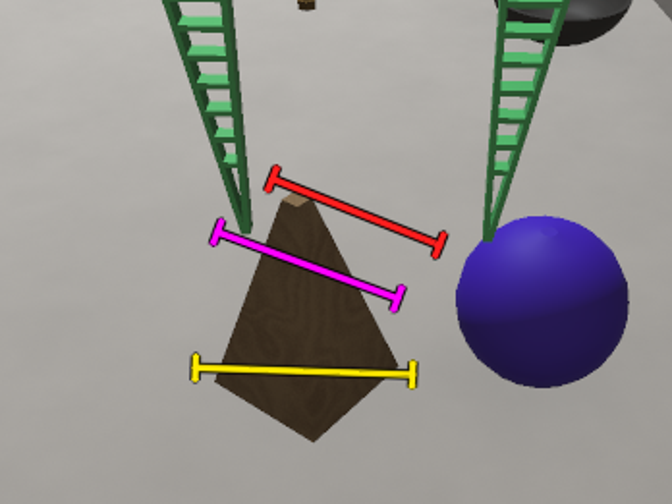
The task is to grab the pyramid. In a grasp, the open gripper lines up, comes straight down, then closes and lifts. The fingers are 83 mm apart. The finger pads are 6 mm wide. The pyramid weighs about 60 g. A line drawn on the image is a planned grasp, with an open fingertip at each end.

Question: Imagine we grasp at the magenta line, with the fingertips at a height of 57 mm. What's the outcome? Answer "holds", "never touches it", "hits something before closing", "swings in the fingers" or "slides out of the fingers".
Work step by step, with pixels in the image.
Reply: Open fingertips: [217, 232] and [397, 298]
Way in: clear.
The fingers overlap it by 30 mm from their tips.
Width at the pads: 24 mm
Once gripped, the pads press on it about 15° from head-on.
Weight: about 60 g
Center of mass: [304, 327], 1 mm horizontally from the middle of where it's gripped
The pads can hold that.
Answer: holds
